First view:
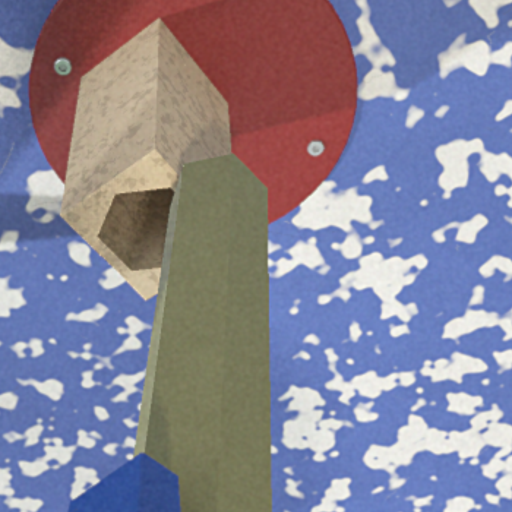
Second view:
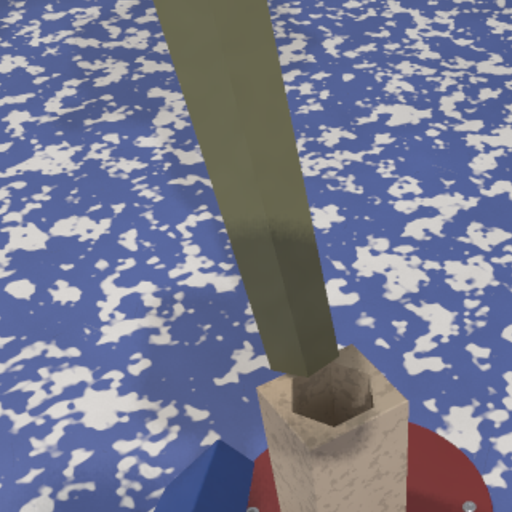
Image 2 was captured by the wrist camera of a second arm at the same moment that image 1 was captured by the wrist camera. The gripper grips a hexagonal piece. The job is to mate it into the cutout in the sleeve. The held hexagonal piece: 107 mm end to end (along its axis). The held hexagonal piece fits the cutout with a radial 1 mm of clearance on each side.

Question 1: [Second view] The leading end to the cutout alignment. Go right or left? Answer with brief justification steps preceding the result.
Leading end at (302, 349), cutout at (332, 393)
Gap along the axis ≈ 1.2 mm
Pushed straight in, it lands at (303, 352)
Its miss has a component of 24.5 px left
Scale that way ≈ 4.13 px/mm
Offset = 24.5 / 4.13 = 5.9 mm
So: Right
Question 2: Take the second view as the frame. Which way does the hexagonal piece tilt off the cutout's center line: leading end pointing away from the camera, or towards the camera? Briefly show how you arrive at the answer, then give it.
Leading end at (302, 349)
50 mm back along its center line: (254, 163)
If it were straight, that would be at (278, 153)
The difference has a component of 6.6 px towards the camera
At about 2.72 px/mm, that's 6.6 / 2.72 = 2.4 mm
Its tail end leans asin(2.4 / 50) = 3° that way, so its leading end points away from the camera
So: Away
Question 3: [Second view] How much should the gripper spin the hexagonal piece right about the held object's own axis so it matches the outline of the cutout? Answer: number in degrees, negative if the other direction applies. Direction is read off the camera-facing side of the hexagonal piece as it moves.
-7
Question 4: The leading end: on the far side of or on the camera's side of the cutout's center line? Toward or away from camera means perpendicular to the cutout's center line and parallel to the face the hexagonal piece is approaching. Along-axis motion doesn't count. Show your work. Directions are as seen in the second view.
The second view: leading end at (302, 349), cutout at (332, 393)
The first view: leading end at (218, 197), cutout at (150, 230)
Let g be the gap along the axis, d the offset away from the second view's camera, and s the offset to the right in the second view
s ≈ -5.9 mm
In the second view it looks 11.3 mm out along the axis: 0.71 g + 0.71 d + 0.02 s = 11.3
In the first view it looks 13.1 mm across the axis (right is positive): 0.97 d + 0.23 s = 13.1
Solving: g = 1.2 mm, d = 14.9 mm
So: Far side
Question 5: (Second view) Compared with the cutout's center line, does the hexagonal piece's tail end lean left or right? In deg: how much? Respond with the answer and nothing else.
Left, 5°
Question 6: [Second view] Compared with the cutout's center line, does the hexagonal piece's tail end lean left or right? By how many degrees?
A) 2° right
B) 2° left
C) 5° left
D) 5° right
C
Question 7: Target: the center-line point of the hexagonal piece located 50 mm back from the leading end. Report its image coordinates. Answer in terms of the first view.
(208, 347)
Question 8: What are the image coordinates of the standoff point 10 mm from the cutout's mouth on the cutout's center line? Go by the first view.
(149, 259)
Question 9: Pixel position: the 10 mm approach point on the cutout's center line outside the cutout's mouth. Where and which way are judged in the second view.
(329, 361)
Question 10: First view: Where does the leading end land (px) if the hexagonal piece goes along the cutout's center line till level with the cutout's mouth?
(218, 194)
